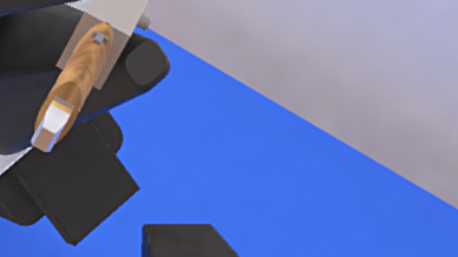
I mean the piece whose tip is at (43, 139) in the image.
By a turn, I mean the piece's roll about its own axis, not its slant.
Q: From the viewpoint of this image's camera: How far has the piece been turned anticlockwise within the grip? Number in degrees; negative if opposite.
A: 29
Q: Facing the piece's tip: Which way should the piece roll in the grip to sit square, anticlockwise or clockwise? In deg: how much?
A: 29° clockwise
